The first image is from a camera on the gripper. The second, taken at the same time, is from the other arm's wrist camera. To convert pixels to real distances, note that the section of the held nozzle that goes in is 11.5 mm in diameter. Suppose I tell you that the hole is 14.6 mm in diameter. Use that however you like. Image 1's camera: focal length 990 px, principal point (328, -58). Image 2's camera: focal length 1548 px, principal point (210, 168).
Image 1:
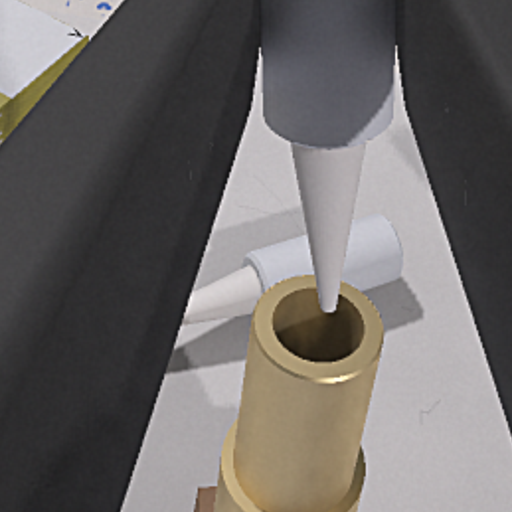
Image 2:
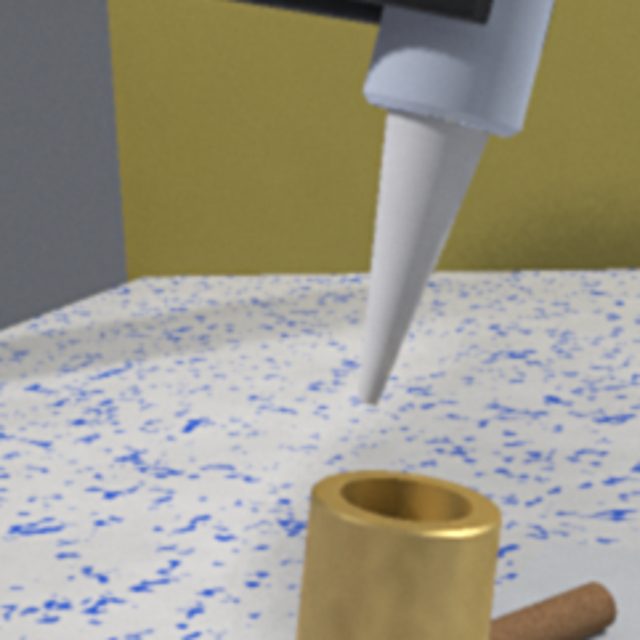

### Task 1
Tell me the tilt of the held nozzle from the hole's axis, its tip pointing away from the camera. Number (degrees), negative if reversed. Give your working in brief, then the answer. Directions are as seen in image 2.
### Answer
If it were straight, the held nozzle would be seen about 76° from end-on
It's seen about 81° from end-on
Its tail end leans 81 - 76 = 5° away from the camera, so its tip points toward the camera
Answer: -5
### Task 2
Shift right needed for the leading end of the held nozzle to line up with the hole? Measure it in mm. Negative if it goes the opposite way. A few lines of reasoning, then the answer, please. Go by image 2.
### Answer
Tip at (367, 402), hole at (406, 499)
Gap along the axis ≈ 9.8 mm
Pushed straight in, it lands at (358, 488)
Its miss has a component of 48.7 px left
Scale that way ≈ 9.16 px/mm
Offset = 48.7 / 9.16 = 5.3 mm
Answer: 5.3
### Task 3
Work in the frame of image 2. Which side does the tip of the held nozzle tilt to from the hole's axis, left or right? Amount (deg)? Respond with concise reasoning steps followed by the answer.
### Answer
Tip at (367, 402)
30 mm back along its center line: (434, 138)
If it were straight, that would be at (396, 132)
The difference has a component of 38.7 px right
At about 9.26 px/mm, that's 38.7 / 9.26 = 4.2 mm
Its tail end leans asin(4.2 / 30) = 8° that way, so its tip points left
Answer: Left, 8°
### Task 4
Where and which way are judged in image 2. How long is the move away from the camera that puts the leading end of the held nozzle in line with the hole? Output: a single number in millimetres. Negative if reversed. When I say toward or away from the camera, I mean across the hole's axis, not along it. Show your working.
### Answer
Image 2: tip at (367, 402), hole at (406, 499)
Image 1: tip at (328, 306), hole at (318, 323)
Let g be the gap along the axis, d the offset away from image 2's camera, and s the offset to the right in image 2
s ≈ -5.3 mm
In image 2 it looks 9.7 mm out along the axis: 0.95 g + 0.3 d = 9.7
In image 1 it looks 1.0 mm across the axis (right is positive): -0.9 d - 0.43 s = 1.0
Solving: g = 9.8 mm, d = 1.4 mm
Answer: -1.4
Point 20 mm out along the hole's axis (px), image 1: (335, 227)
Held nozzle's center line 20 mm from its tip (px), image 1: (328, 192)
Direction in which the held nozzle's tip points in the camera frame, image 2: [-0.24, 0.97, 0.03]
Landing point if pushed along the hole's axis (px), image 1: (319, 353)
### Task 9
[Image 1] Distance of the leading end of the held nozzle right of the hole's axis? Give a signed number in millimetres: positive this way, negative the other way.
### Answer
1.0
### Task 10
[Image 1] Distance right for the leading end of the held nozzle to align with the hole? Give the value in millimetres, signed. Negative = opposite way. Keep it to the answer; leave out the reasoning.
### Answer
-1.0
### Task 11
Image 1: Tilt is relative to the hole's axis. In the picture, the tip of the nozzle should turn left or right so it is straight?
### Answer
left
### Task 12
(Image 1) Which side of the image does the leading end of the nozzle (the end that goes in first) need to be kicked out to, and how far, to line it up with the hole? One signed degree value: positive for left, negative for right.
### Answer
8°
